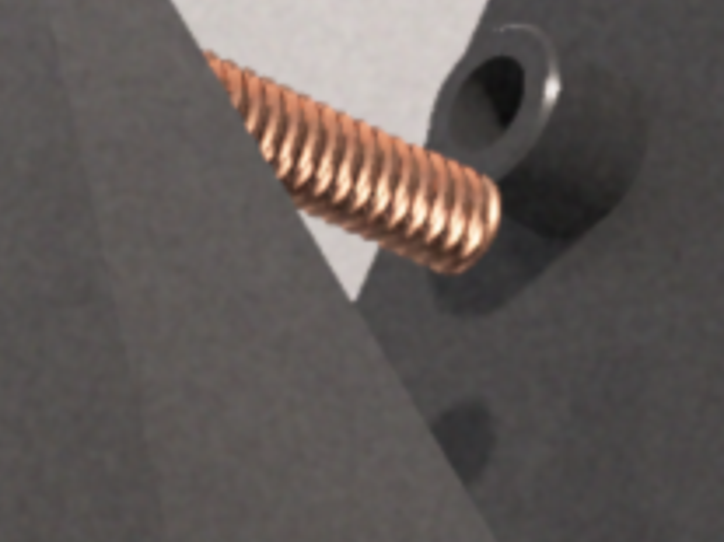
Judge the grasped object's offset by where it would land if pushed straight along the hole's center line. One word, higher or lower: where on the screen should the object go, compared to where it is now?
higher
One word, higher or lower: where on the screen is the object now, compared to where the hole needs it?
lower
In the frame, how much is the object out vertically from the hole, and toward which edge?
6.7 mm, toward the bottom edge
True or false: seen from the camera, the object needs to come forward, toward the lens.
False
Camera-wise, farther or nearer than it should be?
Nearer
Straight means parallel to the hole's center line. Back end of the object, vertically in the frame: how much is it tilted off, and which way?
3°, down
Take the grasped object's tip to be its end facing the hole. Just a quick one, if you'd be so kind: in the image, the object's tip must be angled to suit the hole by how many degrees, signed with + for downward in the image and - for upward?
+3°
